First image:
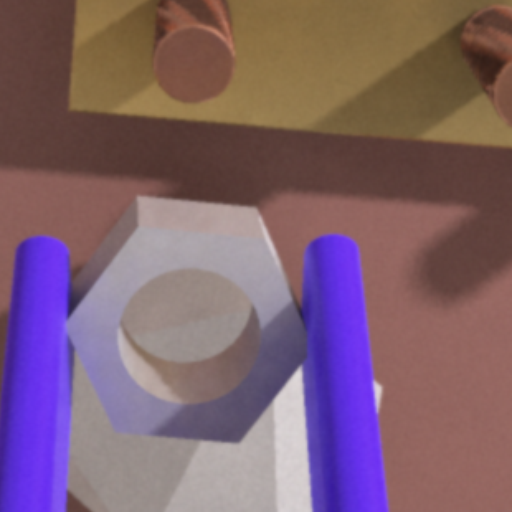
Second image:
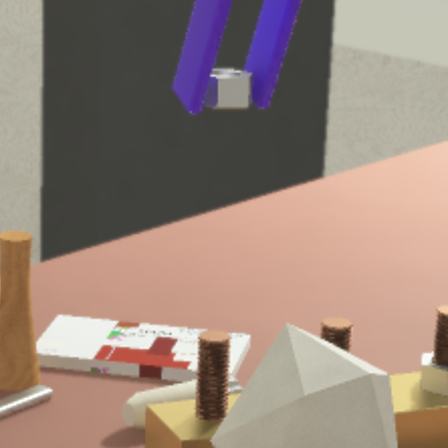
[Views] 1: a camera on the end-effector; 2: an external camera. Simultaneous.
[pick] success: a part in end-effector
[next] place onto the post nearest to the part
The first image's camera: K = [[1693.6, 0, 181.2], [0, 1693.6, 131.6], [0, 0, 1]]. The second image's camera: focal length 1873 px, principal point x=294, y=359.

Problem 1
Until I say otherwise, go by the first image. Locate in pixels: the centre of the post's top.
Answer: x=194, y=64
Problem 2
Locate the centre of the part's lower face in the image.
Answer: x=185, y=299
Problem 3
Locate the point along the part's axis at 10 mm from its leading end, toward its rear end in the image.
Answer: x=189, y=336
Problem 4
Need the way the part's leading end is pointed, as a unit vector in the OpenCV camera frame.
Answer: [-0.04, -0.23, 0.97]
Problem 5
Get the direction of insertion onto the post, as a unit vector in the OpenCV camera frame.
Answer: [0.00, -0.30, 0.95]
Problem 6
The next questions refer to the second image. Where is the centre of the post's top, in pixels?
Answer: x=214, y=335
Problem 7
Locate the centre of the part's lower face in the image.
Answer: x=221, y=103
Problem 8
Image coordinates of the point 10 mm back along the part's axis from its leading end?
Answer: x=223, y=73
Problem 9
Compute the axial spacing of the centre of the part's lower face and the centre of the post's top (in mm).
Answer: 83.6
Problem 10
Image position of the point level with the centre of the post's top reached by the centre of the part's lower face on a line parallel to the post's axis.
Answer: x=211, y=336
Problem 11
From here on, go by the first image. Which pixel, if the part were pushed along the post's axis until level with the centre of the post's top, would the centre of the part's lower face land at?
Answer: x=184, y=65
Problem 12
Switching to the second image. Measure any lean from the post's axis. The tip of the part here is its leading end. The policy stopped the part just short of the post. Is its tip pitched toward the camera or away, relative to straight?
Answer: Its tip is pitched toward the camera.
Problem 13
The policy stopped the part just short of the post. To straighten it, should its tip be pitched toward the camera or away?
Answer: Its tip should be pitched away from the camera.
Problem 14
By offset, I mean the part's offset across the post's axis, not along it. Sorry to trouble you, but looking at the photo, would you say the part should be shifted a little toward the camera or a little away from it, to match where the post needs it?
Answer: away
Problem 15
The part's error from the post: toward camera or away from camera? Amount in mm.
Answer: Toward camera, 0.8 mm.
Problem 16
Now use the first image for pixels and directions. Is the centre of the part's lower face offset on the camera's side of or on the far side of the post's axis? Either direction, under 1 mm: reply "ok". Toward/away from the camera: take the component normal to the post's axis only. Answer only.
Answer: ok
